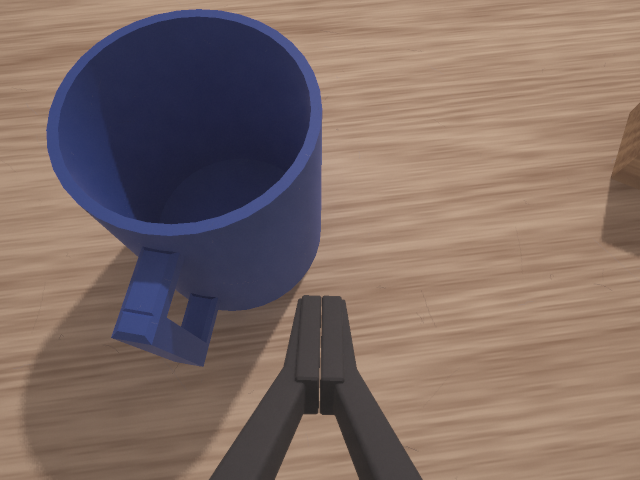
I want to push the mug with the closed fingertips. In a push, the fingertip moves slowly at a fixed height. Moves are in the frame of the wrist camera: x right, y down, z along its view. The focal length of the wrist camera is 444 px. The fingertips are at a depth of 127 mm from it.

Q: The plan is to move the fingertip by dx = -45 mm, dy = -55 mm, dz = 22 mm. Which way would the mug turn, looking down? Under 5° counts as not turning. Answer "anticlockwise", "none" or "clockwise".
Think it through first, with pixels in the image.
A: The push goes from (321, 312) to (186, 138).
In the image, it goes mostly up.
The center of mass is at (218, 204). Projected to the push's height, it's at (191, 148).
The push's line passes through the center of mass.
Pushing up, through the center of mass, slides it with almost no turn.
Answer: none

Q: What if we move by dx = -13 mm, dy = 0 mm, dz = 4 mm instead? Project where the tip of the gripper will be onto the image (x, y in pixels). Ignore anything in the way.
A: (275, 309)

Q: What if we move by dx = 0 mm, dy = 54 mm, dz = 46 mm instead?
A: (321, 431)

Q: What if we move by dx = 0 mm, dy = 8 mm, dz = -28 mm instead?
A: (321, 368)

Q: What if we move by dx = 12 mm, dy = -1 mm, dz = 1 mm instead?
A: (364, 309)

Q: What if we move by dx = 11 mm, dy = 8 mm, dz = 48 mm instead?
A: (348, 311)

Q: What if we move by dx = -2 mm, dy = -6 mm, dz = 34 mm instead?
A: (315, 280)

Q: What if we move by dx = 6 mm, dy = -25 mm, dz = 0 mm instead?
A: (343, 223)
